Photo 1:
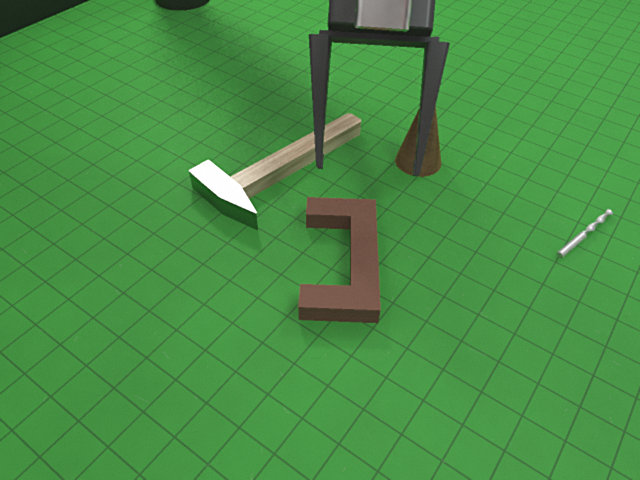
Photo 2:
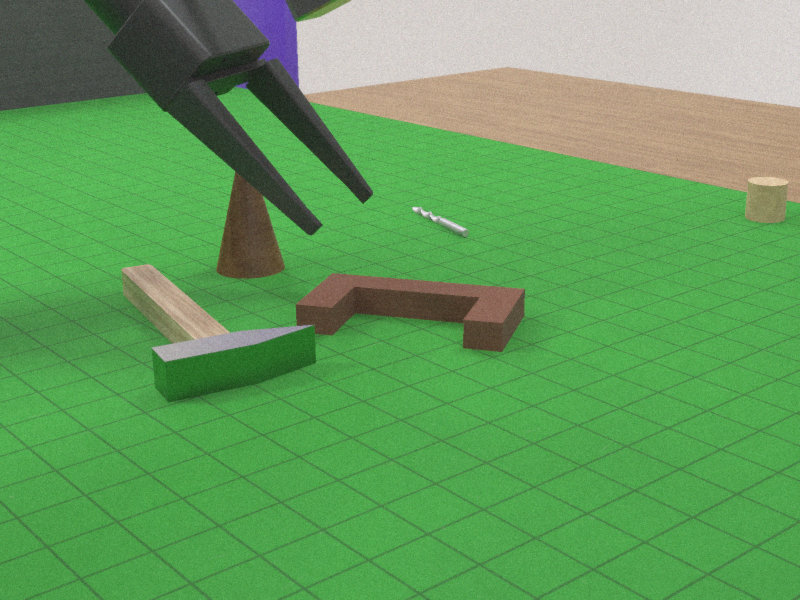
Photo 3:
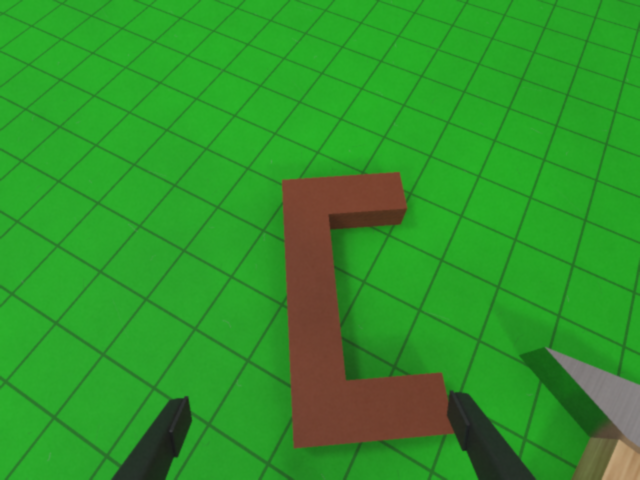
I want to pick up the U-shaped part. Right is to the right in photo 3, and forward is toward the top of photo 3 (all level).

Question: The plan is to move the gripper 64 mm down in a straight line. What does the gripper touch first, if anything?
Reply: The U-shaped part
